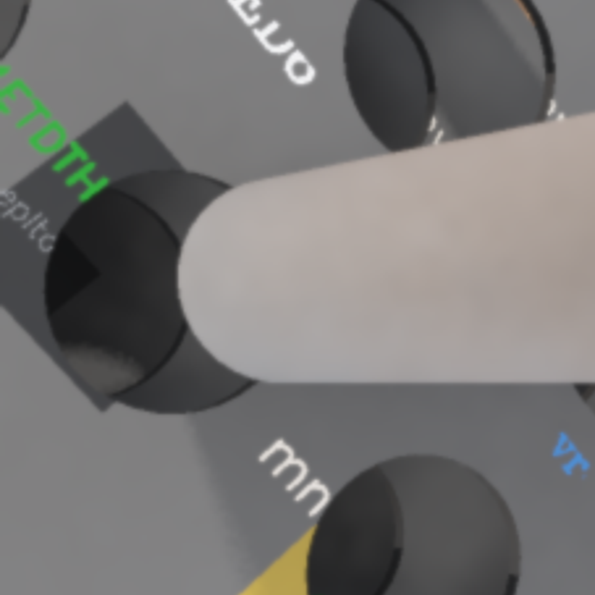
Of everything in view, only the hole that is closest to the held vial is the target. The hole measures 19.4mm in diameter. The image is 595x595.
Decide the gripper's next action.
Tilt the held vial's rear end 2 degrees toward the bottom of the picture, pivoting on its tip. Shift the held vial 5.6 mm toward the viewer. Then push it straight in.
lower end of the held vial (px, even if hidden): [278, 281]
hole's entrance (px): [175, 292]
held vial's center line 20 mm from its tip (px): [384, 270]
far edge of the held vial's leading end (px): [366, 281]
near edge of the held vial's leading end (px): [184, 281]
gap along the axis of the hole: 7.0 mm
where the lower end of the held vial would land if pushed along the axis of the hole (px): [246, 281]
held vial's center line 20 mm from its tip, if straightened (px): [383, 280]
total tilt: 2 degrees
